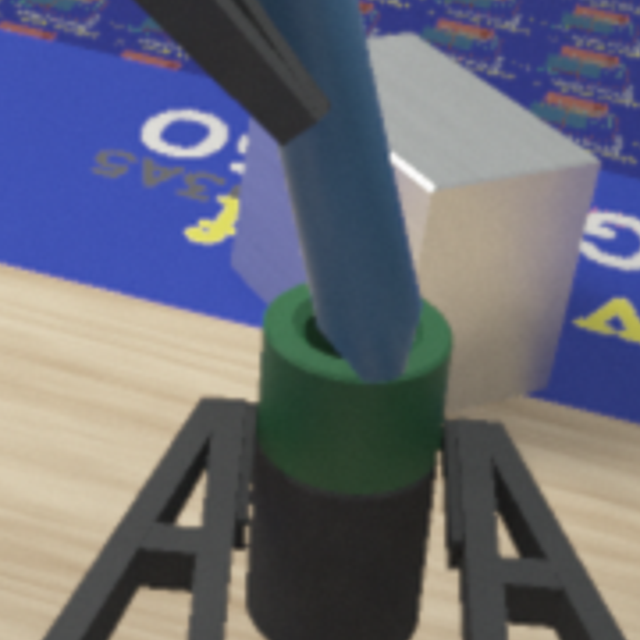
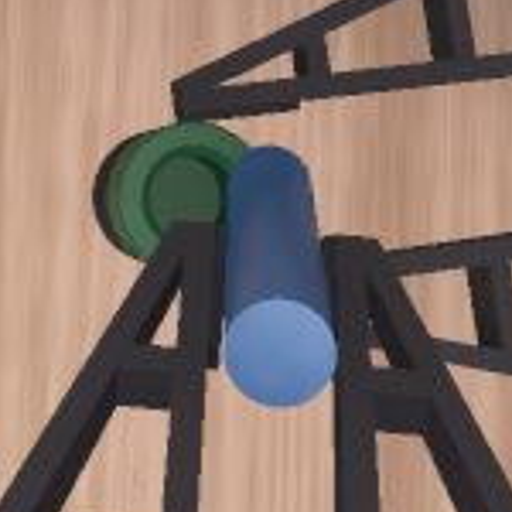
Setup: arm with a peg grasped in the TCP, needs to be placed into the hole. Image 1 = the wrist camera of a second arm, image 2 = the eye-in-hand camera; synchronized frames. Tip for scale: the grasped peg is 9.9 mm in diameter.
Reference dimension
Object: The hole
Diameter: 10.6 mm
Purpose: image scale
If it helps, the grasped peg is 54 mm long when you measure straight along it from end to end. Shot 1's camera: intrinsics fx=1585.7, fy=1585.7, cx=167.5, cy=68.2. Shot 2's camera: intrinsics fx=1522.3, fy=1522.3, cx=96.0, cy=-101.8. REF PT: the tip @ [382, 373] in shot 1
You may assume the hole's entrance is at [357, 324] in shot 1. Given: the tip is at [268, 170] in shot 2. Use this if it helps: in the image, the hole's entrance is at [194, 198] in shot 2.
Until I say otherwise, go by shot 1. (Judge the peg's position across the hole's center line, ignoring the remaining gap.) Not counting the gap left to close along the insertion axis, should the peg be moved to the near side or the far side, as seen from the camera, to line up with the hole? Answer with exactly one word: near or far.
far

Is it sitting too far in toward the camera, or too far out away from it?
Too far in toward the camera

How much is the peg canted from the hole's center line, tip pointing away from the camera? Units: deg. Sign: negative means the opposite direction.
-12

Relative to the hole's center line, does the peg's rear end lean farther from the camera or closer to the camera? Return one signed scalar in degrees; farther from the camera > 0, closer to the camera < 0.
12
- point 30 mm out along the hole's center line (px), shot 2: [239, 201]

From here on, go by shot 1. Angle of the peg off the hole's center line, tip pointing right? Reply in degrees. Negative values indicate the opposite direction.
17

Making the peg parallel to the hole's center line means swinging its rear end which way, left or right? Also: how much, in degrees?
right, 17°
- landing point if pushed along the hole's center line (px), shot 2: [267, 170]

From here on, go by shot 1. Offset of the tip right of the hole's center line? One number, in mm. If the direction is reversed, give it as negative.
2.8
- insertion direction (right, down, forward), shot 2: [-0.09, 0.18, 0.98]
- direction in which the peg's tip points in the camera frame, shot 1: [0.22, 0.96, 0.16]
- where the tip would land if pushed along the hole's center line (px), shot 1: [381, 381]
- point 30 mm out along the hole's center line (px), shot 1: [383, 44]
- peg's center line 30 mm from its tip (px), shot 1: [314, 62]
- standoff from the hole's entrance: 0.9 mm

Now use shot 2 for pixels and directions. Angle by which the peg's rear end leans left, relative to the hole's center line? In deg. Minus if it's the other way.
10
